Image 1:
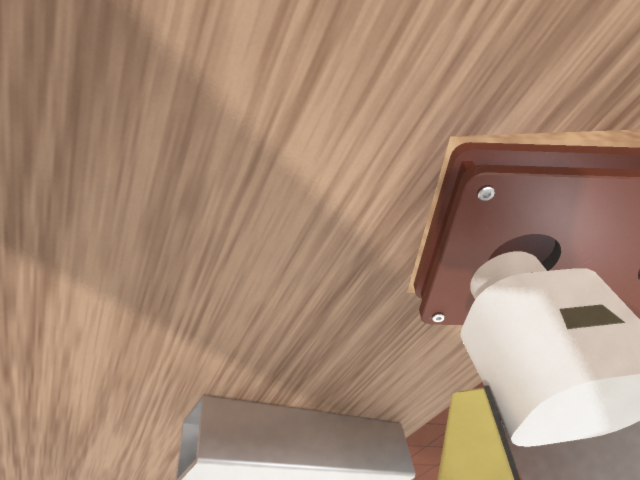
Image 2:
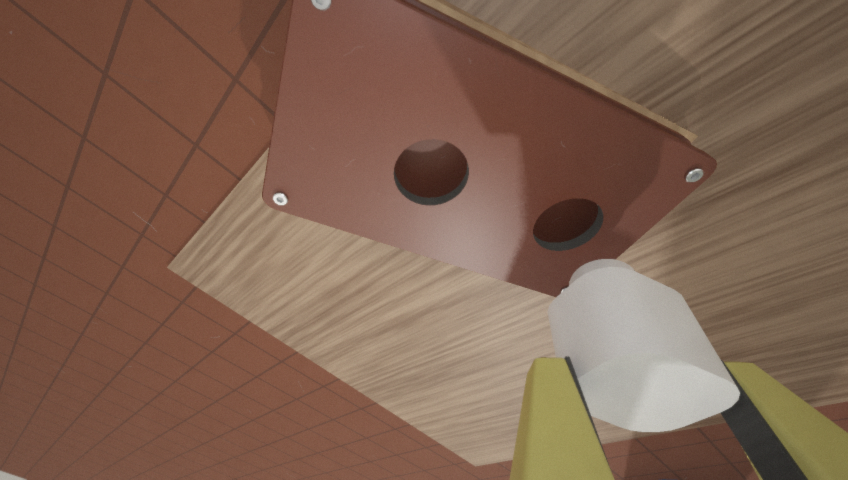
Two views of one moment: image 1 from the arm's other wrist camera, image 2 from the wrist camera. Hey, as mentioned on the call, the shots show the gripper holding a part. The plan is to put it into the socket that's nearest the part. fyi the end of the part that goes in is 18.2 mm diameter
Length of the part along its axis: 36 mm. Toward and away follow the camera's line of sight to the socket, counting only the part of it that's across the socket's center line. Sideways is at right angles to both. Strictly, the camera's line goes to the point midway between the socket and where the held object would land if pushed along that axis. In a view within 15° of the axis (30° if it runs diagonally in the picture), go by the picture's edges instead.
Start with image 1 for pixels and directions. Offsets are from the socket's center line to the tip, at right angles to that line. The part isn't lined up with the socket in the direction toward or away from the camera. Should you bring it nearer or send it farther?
Farther

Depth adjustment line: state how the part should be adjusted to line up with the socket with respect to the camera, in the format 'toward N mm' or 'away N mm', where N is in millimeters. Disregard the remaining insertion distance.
away 13 mm

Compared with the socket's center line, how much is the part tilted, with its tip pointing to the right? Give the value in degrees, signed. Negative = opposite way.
-8

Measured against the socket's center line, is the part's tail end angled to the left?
no
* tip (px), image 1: [502, 275]
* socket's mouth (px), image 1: [523, 260]
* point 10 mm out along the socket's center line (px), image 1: [536, 285]
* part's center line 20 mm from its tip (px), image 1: [547, 340]
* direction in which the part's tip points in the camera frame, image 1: [-0.14, -0.65, 0.74]
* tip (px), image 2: [601, 280]
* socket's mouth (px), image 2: [567, 226]
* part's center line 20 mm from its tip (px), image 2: [622, 335]
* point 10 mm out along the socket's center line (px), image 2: [579, 248]
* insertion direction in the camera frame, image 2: [0.01, -0.66, 0.75]
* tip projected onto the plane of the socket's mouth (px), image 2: [585, 251]
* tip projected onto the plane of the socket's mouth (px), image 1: [488, 243]

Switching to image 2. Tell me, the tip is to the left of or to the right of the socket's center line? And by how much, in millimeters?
right, 1 mm

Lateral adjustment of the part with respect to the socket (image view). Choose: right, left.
Left

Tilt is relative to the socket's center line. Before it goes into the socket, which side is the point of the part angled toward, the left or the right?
It's angled toward the right.

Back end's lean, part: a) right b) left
b
